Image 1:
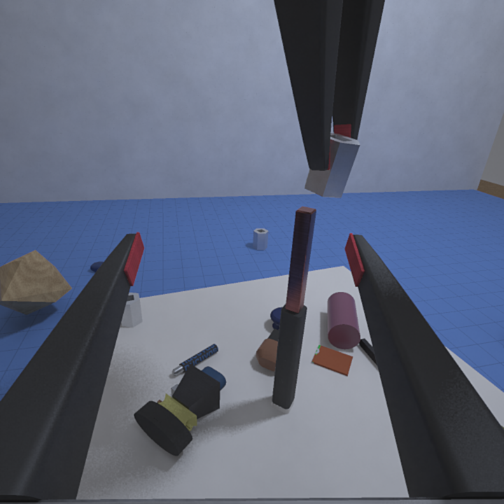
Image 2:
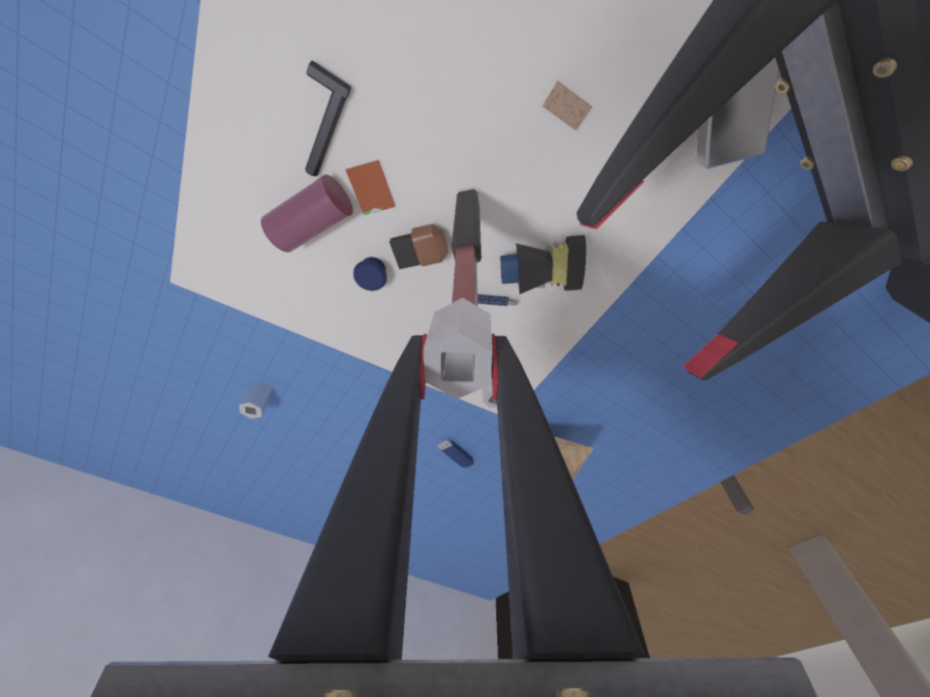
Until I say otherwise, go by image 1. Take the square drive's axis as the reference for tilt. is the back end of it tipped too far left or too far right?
right
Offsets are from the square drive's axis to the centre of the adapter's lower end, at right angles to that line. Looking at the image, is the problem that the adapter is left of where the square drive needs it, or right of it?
It's right of it.
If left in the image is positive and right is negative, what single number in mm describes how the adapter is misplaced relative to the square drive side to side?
-7.5 mm
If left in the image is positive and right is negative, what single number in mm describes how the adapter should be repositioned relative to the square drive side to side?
+7.5 mm
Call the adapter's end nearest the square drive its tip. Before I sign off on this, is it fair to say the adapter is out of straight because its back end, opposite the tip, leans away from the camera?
No
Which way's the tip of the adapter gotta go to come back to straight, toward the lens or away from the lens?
Toward
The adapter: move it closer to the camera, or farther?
Farther
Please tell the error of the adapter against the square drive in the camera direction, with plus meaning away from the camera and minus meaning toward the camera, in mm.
-3.3 mm
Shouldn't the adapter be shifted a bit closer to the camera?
No
